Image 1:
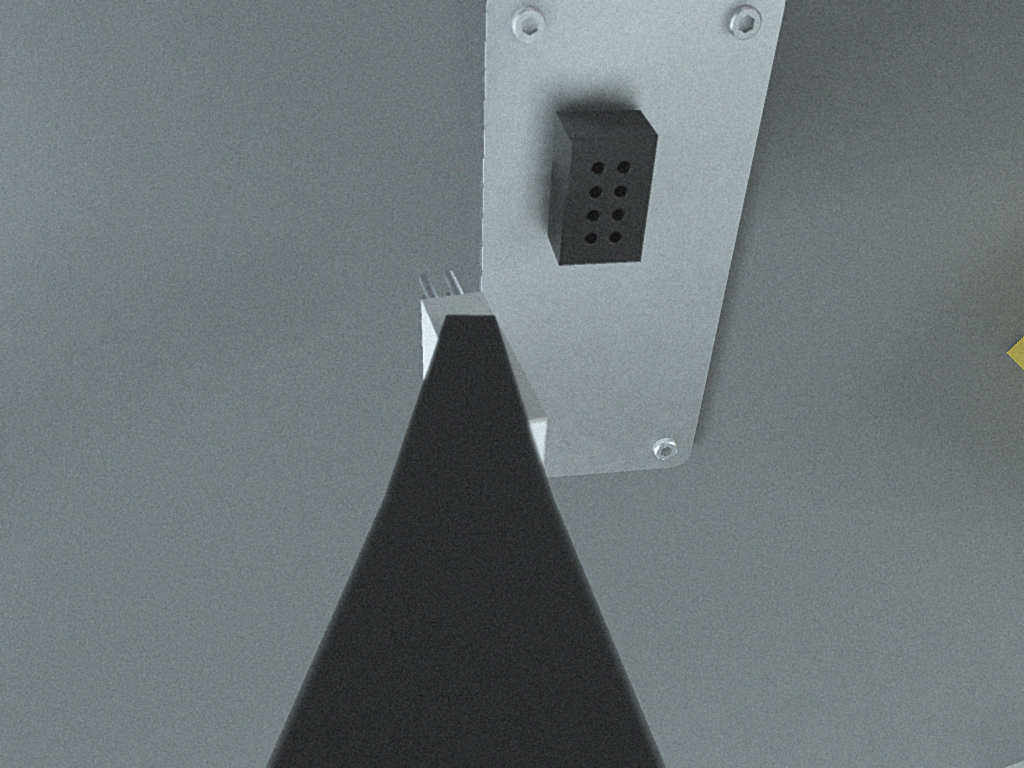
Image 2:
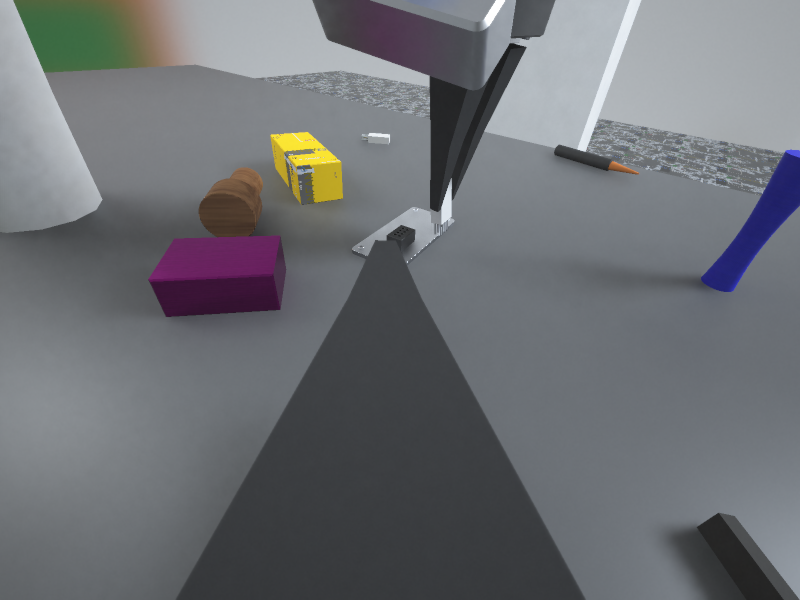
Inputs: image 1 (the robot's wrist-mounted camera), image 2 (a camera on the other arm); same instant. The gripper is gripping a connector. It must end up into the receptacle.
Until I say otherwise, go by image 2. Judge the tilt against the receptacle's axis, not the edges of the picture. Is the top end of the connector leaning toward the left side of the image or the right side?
Left side

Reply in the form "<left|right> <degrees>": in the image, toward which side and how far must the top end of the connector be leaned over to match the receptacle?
right 8

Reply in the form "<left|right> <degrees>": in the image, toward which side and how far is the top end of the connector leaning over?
left 8

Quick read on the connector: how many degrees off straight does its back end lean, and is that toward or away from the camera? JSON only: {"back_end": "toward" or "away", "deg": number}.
{"back_end": "away", "deg": 4}

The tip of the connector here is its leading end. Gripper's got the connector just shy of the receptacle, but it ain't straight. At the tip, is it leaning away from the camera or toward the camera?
Toward

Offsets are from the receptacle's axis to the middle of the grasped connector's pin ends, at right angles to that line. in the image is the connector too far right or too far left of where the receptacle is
too far right
